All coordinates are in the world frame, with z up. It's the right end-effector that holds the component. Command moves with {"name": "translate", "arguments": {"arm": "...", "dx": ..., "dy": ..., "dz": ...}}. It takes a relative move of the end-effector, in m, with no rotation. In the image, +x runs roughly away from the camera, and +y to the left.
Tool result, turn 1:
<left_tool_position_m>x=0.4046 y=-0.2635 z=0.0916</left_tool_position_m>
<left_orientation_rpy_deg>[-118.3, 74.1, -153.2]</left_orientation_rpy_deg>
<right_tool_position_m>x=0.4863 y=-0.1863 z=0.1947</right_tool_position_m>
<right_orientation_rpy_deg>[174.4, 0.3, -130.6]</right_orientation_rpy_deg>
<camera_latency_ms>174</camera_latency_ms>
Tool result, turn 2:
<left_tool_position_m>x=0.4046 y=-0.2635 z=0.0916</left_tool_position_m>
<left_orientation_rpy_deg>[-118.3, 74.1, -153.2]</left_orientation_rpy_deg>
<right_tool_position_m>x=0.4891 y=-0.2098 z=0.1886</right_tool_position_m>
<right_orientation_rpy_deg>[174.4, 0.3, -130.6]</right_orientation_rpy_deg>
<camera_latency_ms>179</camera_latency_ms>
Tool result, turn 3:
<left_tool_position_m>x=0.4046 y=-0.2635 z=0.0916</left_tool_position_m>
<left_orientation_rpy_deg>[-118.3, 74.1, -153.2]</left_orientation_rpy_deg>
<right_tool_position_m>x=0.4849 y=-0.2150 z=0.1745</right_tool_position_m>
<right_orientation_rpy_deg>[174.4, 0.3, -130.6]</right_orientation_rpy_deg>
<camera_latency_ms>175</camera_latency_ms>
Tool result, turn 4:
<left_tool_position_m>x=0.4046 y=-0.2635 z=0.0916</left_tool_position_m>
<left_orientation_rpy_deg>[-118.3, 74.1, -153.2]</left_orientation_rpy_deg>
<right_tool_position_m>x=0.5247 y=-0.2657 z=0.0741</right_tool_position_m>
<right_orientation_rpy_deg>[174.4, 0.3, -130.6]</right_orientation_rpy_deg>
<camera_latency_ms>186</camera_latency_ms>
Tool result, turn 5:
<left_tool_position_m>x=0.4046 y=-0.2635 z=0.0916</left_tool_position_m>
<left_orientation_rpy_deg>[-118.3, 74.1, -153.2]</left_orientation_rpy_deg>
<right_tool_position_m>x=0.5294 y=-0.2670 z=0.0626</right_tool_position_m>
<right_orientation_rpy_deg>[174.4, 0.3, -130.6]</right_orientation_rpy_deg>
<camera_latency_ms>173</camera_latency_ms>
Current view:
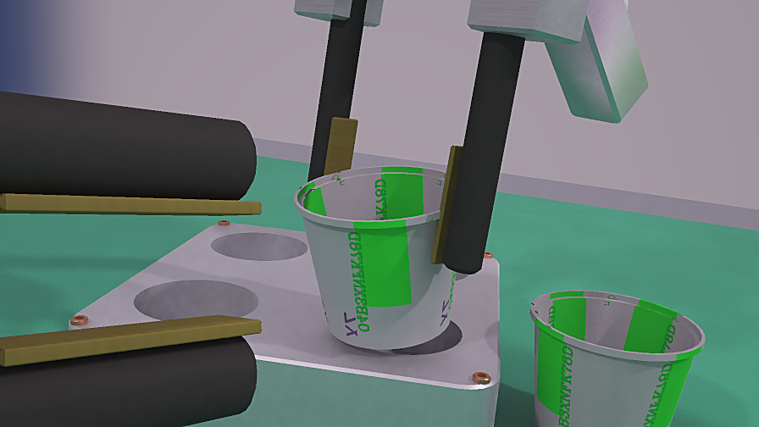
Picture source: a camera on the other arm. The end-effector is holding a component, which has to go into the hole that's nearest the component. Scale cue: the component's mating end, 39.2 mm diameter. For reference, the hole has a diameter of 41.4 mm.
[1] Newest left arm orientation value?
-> [-118.3, 74.1, -153.2]
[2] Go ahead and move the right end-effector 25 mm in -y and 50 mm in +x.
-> {"name": "translate", "arguments": {"arm": "right", "dx": 0.0500, "dy": -0.0250, "dz": 0.0000}}
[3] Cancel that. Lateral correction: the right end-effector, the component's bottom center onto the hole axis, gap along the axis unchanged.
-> {"name": "translate", "arguments": {"arm": "right", "dx": 0.0063, "dy": -0.0031, "dz": 0.0000}}
